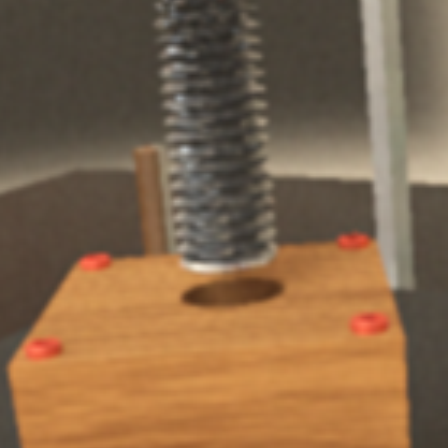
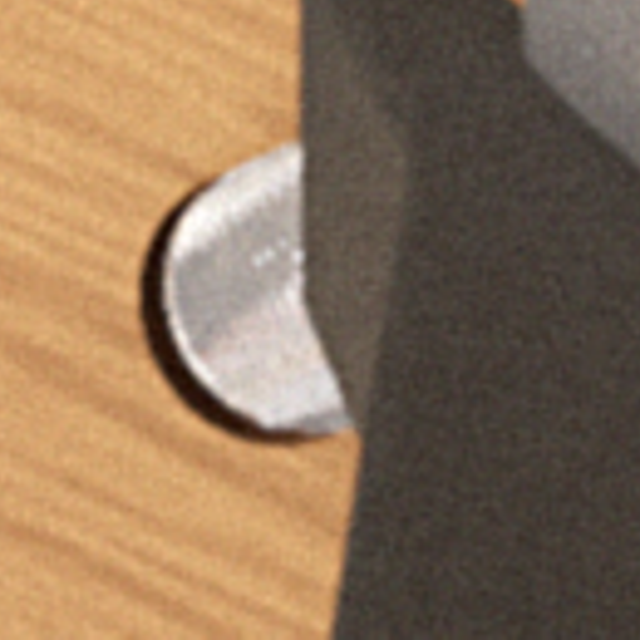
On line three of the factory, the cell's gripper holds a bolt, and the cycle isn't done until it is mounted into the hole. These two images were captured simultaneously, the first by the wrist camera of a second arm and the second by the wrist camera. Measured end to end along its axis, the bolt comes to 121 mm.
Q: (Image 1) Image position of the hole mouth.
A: [232, 292]
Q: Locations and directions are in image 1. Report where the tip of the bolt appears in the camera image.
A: [228, 261]
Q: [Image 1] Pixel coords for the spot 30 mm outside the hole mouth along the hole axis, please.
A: [218, 144]
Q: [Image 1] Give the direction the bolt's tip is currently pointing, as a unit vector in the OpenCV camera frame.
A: [0.08, 0.92, 0.38]
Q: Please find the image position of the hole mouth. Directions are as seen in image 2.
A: [267, 306]
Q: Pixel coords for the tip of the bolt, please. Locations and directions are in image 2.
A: [286, 293]
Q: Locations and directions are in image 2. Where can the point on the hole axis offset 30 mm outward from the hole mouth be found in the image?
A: [379, 279]
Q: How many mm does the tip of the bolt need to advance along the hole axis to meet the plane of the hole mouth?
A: 6.3 mm
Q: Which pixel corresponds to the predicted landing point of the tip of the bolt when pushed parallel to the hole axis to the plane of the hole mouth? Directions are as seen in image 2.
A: [265, 299]
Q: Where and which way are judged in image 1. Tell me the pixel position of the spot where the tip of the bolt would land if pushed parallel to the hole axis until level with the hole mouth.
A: [231, 291]
